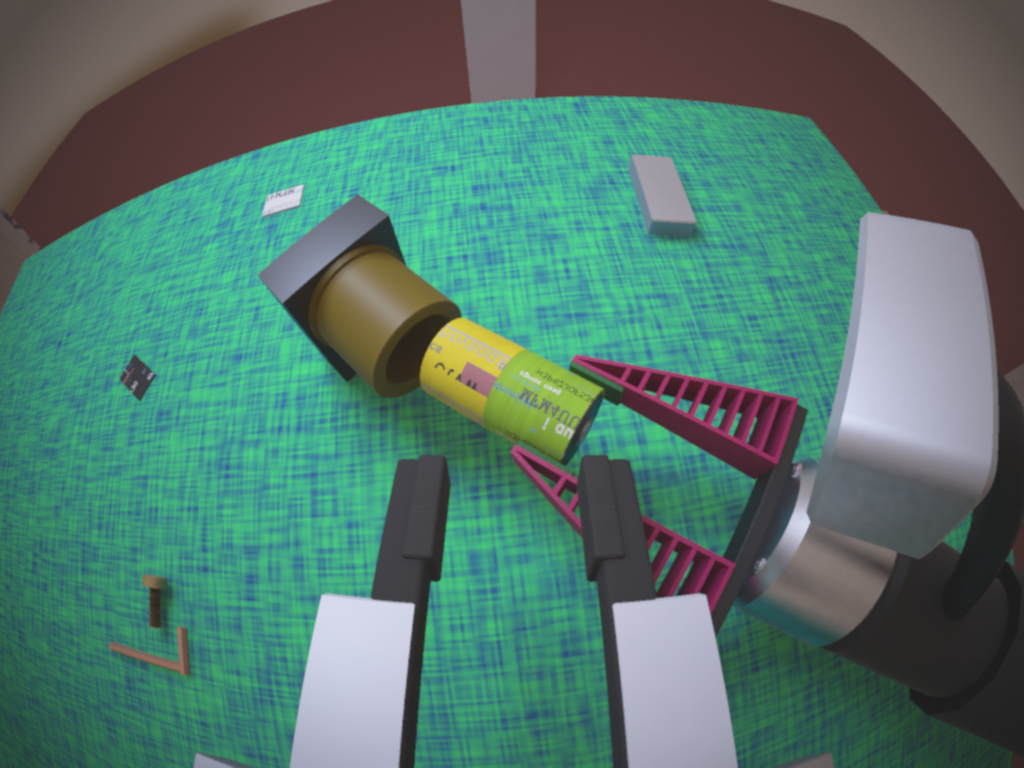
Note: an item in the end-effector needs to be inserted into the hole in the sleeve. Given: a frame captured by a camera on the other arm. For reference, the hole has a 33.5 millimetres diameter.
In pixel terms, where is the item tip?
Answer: (447, 355)

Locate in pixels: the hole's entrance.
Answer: (420, 351)

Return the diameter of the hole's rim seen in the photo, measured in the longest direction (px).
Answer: 83 px

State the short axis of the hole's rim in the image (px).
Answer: 40 px

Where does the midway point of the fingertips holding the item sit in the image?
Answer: (545, 407)

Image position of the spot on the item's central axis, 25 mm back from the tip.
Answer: (499, 384)

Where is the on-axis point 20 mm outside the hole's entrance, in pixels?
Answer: (454, 382)

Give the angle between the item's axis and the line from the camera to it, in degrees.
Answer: 62 deg

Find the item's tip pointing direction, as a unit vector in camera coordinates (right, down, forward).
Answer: [-0.83, -0.46, 0.31]

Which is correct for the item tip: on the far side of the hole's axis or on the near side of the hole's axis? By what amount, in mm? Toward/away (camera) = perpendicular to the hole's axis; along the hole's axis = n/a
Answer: far side, 1.6 mm

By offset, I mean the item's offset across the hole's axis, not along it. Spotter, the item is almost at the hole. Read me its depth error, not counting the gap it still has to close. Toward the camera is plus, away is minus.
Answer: -1.6 mm

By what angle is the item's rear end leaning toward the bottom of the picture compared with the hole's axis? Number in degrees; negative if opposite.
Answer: -10

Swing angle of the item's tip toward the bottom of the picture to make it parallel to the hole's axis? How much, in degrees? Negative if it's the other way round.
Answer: -10

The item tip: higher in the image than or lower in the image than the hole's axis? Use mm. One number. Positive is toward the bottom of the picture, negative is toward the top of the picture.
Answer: -5.8
